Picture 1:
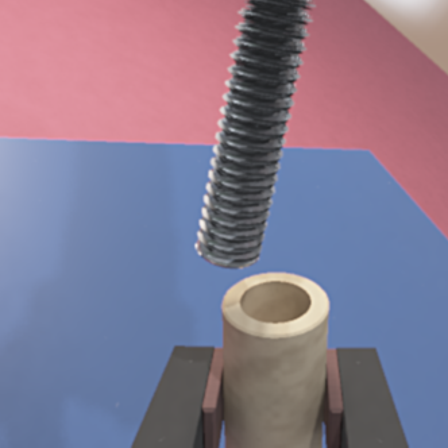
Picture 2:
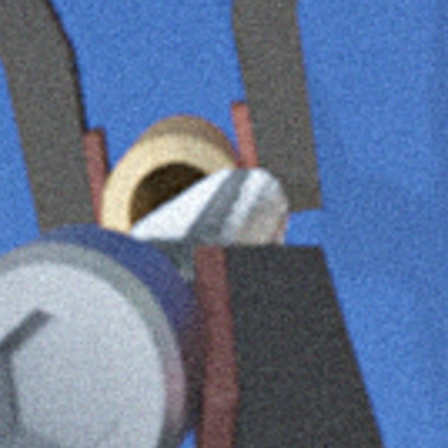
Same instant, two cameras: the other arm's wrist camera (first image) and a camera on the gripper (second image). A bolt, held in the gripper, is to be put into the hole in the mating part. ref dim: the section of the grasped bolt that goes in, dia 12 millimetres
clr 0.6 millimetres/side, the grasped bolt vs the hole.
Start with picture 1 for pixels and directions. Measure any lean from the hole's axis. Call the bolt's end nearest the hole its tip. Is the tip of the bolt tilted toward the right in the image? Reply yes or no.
no

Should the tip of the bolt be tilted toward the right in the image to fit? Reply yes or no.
yes

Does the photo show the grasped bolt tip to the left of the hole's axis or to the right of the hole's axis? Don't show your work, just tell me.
Left

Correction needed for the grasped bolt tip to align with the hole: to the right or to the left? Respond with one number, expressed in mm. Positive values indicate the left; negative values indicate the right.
-8.7

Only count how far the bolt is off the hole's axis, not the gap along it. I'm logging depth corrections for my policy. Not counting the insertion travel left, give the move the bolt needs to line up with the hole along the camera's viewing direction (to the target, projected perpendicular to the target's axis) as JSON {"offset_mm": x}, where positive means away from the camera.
{"offset_mm": -1.5}

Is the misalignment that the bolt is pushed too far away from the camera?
Yes

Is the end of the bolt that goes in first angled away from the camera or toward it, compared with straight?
away
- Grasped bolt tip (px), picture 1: (228, 251)
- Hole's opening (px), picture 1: (275, 300)
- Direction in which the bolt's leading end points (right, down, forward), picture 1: [-0.22, 0.94, 0.28]
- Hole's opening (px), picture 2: (176, 212)
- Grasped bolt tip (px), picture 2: (243, 216)
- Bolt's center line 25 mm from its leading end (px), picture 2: (204, 250)
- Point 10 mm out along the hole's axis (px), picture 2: (173, 222)
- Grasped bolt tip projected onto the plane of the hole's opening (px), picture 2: (241, 206)
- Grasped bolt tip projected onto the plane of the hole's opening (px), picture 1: (228, 297)

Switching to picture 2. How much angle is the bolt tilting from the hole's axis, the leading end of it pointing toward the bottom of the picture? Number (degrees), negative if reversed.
-1.2
